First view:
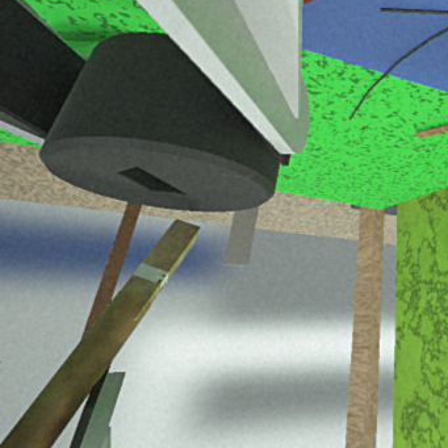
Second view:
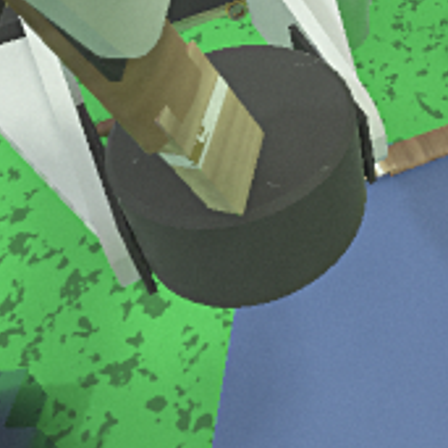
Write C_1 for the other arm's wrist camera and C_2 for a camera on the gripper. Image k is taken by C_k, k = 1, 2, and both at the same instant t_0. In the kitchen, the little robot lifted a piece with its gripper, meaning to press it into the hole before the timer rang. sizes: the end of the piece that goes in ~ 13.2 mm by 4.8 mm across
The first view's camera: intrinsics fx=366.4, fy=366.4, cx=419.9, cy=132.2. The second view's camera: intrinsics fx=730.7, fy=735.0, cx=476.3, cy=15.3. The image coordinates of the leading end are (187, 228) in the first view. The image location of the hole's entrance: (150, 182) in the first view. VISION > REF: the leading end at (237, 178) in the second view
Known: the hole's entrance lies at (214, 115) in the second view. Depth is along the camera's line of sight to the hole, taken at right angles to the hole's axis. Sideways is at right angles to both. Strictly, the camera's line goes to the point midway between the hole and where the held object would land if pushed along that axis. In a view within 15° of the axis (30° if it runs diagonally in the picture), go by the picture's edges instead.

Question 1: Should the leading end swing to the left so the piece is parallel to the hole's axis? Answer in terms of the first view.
Yes
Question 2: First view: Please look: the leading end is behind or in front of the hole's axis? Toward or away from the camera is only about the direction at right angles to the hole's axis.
Behind
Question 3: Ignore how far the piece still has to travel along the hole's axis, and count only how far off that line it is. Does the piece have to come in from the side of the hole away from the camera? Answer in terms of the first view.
Yes
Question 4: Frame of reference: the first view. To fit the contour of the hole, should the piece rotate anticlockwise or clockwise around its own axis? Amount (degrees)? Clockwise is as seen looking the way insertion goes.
Anticlockwise, 31.6 deg
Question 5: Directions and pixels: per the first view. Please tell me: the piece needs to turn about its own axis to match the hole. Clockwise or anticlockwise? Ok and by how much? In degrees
Anticlockwise, 31.6 deg
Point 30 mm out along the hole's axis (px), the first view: (72, 398)
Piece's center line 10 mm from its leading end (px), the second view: (192, 125)
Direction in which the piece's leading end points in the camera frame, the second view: [0.33, 0.74, 0.59]
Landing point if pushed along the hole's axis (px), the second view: (243, 198)
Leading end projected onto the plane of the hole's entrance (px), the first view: (192, 209)
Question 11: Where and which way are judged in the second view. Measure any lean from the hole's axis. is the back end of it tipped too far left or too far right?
left
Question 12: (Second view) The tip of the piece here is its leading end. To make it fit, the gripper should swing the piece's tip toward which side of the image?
Left
